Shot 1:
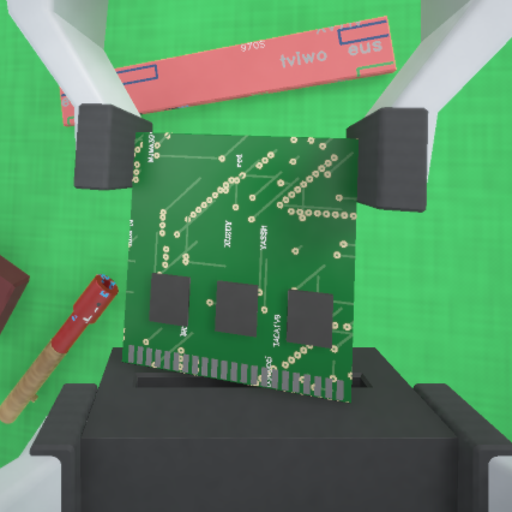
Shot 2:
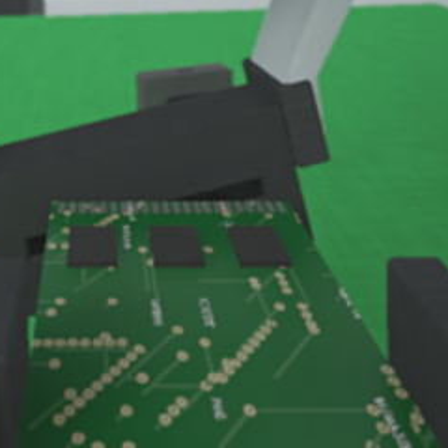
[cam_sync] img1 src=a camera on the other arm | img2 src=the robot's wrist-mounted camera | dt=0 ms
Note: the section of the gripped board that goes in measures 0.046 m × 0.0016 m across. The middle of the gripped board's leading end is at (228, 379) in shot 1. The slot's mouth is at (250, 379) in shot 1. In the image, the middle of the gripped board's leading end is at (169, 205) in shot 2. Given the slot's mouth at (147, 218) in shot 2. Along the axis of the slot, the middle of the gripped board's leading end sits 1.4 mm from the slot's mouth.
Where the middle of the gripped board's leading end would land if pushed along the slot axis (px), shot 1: (228, 386)
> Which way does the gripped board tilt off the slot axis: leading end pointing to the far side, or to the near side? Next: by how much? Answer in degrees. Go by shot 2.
Near side, 4 deg
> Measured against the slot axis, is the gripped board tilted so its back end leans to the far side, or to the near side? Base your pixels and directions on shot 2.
Far side
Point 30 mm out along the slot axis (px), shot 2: (173, 318)
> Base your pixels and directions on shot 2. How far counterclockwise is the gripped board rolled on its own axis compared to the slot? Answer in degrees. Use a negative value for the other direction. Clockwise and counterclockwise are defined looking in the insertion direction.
-13
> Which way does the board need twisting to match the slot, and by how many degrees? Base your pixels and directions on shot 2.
Counterclockwise, 13°
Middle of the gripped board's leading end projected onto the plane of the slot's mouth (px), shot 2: (168, 201)
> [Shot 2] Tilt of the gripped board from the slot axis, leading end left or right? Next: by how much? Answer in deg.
Right, 3 deg
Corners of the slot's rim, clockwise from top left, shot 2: (27, 240), (261, 179), (265, 197), (31, 258)
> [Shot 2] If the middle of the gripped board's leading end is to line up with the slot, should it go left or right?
Left
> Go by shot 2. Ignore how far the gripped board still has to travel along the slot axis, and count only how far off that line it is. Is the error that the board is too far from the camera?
No
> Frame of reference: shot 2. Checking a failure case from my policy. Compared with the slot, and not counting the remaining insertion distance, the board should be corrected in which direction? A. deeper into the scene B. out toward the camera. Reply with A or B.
A
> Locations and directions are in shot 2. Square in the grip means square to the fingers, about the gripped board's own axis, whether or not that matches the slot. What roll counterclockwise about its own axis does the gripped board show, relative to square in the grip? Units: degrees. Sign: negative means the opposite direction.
0
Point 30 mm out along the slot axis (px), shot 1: (251, 237)
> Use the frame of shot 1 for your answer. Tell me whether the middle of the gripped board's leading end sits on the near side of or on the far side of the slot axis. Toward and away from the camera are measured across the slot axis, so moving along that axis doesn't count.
Near side
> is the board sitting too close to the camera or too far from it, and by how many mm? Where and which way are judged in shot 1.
too close to the camera, 2.8 mm
